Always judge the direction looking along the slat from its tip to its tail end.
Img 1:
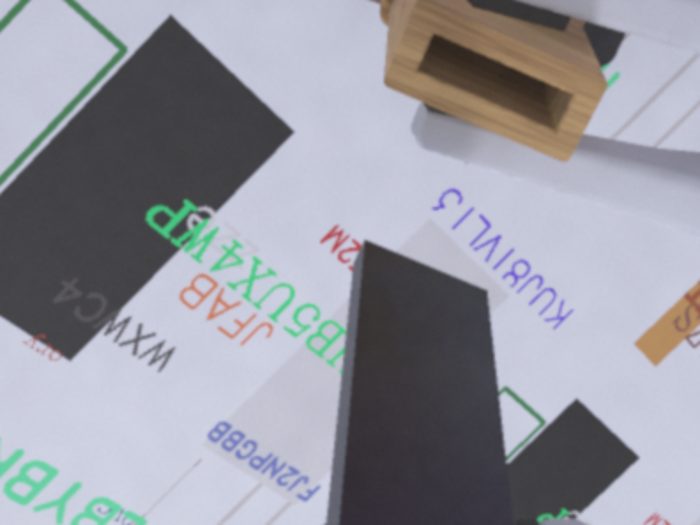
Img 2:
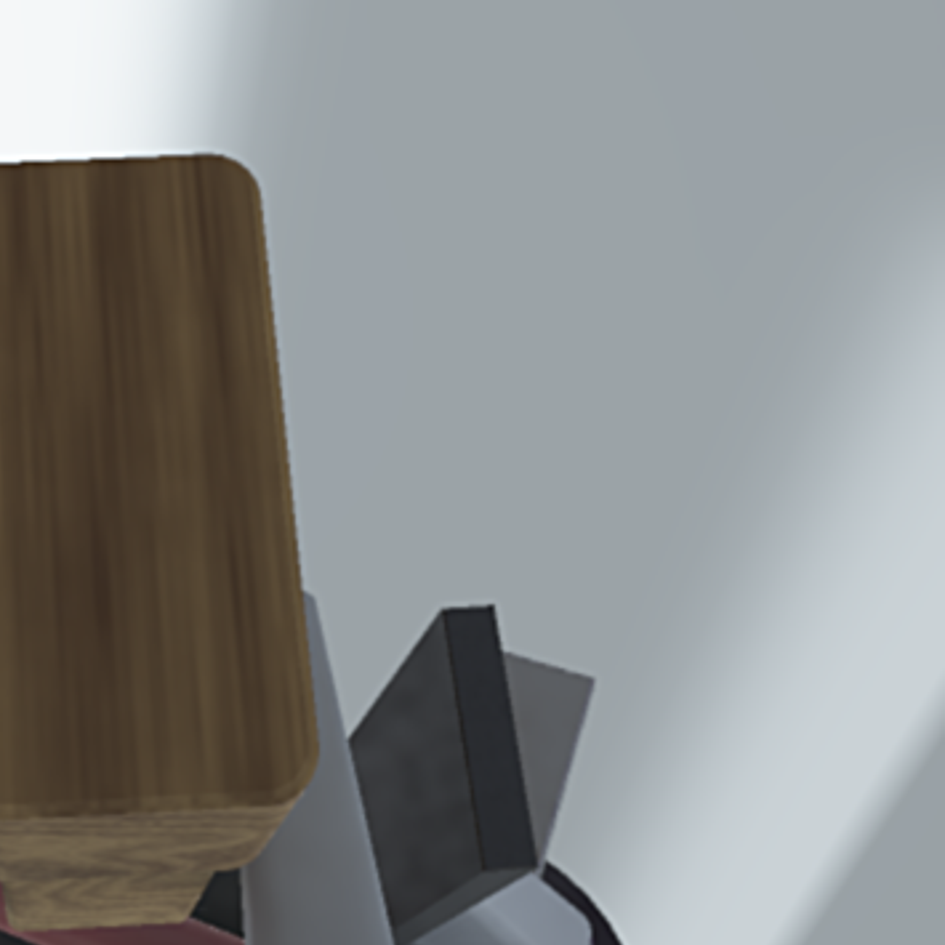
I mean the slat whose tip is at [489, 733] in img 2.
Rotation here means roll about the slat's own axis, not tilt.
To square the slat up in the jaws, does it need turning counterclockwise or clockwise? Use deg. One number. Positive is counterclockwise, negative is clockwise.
-25.7
